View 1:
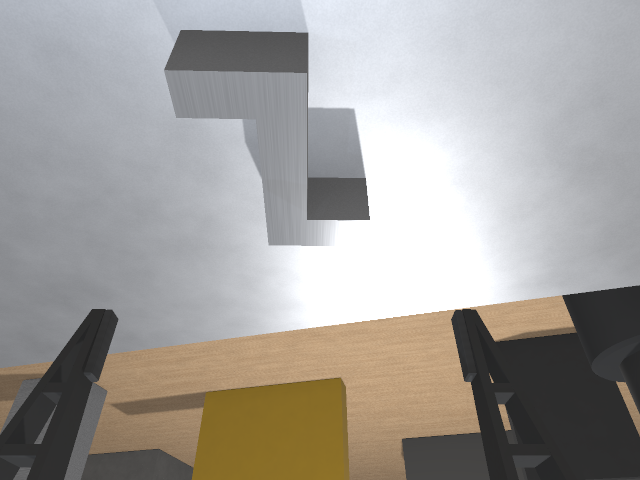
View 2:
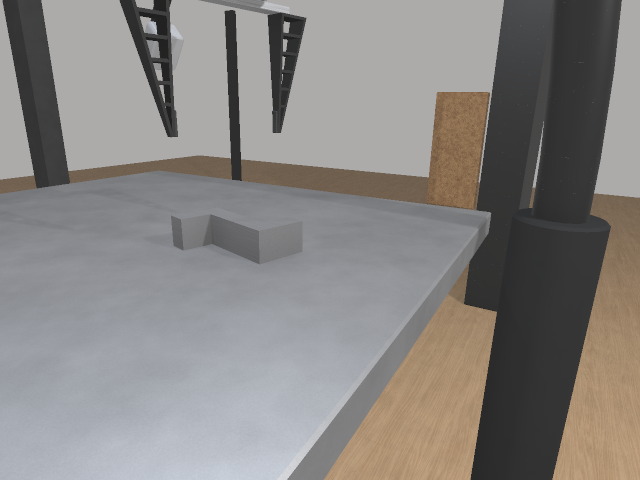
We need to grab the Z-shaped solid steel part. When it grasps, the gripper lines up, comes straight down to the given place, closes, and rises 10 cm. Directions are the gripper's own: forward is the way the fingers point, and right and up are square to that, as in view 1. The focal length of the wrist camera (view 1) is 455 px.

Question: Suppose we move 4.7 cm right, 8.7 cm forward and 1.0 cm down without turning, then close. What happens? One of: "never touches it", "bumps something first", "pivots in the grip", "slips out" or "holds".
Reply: bumps something first
